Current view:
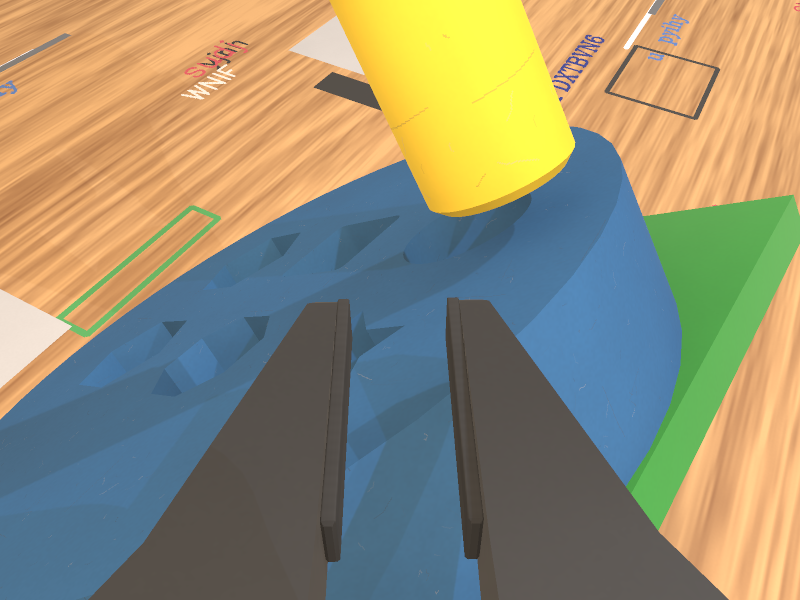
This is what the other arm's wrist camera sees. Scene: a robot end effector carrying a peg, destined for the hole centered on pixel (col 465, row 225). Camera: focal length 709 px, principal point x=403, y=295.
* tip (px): x=503, y=183
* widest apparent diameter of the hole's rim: 142 px
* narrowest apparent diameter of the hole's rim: 44 px
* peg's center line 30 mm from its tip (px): x=432, y=19
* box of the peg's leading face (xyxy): [442, 151, 567, 216]
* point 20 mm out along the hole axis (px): x=421, y=134
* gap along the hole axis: 8 mm
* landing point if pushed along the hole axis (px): x=521, y=221
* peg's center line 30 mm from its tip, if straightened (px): x=429, y=21

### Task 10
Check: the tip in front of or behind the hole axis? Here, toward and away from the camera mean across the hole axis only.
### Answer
in front

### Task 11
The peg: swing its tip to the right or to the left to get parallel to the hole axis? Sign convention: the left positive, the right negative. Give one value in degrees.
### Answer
-1

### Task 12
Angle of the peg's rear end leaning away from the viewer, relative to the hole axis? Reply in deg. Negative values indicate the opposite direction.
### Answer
+1
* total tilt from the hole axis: 1 degree
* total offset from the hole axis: 15 mm
